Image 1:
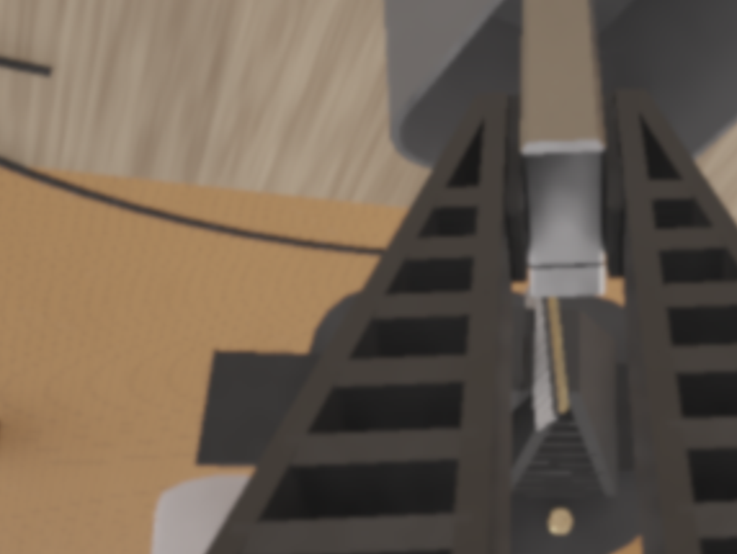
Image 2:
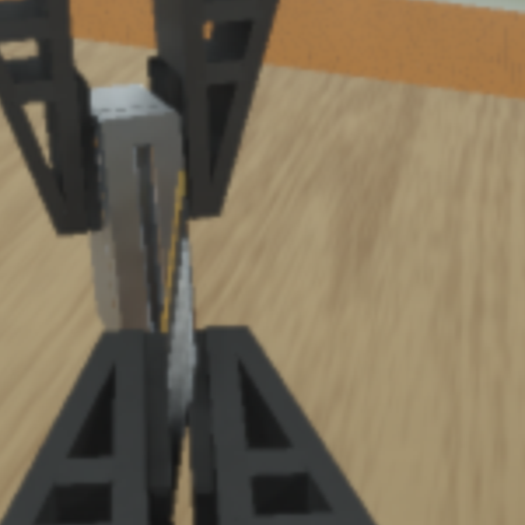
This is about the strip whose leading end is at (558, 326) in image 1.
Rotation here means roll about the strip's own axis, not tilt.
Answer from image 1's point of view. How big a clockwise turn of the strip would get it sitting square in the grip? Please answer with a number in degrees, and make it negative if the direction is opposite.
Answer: +7
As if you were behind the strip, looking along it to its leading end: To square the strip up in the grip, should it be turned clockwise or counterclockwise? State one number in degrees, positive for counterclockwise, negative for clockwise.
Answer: +7
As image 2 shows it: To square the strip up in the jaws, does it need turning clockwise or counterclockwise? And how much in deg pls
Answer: 7° counterclockwise
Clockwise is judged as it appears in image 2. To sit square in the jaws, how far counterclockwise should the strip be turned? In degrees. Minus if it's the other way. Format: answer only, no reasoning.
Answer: +7
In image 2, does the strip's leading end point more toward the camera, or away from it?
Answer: Away
